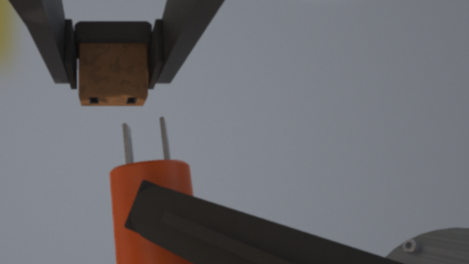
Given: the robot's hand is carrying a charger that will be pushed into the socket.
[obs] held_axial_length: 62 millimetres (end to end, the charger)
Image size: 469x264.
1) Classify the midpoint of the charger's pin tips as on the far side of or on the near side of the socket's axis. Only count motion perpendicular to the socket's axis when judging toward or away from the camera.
far side
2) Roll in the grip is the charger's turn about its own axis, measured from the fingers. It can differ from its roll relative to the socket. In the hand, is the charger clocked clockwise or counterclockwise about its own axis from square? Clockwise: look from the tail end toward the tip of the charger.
counterclockwise
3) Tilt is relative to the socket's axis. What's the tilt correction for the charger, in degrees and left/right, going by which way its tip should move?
4.6° right
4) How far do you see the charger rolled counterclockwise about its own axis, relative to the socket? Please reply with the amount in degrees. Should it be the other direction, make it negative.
17.9
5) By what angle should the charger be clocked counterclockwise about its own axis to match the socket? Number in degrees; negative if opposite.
-17.9
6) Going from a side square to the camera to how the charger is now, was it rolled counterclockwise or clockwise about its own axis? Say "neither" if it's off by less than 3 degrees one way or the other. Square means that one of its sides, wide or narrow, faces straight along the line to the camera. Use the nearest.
counterclockwise
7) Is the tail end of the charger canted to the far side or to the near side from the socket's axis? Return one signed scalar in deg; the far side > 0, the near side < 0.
-5.7
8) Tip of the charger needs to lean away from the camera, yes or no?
No
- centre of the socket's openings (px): [112, 100]
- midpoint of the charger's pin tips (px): [144, 122]
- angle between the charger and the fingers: 63.2 degrees
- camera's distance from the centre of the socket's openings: 10.8 cm
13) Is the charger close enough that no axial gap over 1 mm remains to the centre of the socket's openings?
no
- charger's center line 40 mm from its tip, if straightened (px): [145, 241]
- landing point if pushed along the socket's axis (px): [144, 102]
